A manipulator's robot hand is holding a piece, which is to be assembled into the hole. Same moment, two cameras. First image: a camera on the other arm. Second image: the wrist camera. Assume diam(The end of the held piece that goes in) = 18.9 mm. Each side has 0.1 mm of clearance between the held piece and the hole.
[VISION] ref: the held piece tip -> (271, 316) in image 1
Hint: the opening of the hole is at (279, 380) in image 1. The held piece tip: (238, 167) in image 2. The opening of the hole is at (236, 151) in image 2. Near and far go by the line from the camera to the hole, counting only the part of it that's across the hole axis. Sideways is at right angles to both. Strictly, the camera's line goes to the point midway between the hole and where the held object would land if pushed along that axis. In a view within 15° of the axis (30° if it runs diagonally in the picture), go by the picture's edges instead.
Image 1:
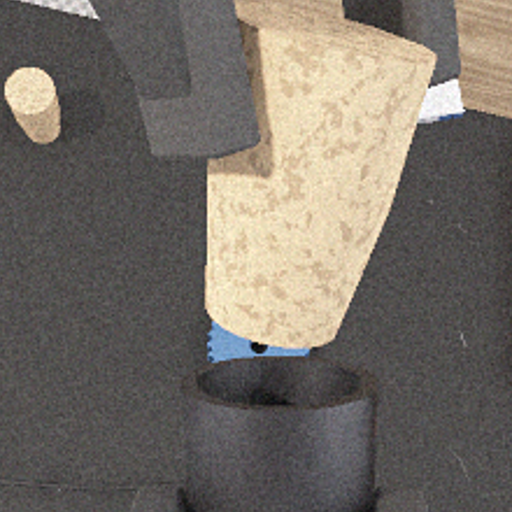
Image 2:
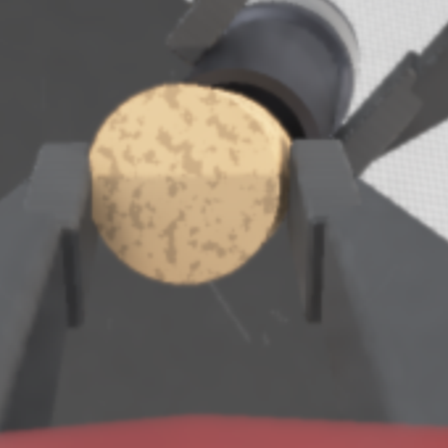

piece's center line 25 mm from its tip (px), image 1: (323, 74)
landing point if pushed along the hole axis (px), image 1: (272, 384)
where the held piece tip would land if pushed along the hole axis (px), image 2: (248, 147)
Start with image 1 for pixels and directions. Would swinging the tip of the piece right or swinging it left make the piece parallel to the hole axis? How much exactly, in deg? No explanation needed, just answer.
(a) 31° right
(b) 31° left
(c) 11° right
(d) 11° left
c
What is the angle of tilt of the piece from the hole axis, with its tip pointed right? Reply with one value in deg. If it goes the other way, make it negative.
-11
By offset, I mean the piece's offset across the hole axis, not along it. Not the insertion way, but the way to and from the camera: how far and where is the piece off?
1.5 mm too close to the camera
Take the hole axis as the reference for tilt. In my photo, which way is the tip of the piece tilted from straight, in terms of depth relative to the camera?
Away from the camera
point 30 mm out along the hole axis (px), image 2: (189, 241)
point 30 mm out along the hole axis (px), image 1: (279, 93)
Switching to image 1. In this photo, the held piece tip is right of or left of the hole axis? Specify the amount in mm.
left, 0.8 mm
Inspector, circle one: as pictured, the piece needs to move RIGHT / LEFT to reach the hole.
Right
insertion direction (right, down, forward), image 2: [0.18, -0.37, 0.91]
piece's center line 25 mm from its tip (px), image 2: (190, 182)
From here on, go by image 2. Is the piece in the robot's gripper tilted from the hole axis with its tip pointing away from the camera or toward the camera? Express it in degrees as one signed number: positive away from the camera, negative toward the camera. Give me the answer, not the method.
13
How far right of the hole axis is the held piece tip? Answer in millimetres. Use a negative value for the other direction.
1.1
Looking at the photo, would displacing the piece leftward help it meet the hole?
Yes
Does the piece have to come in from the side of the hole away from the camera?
No
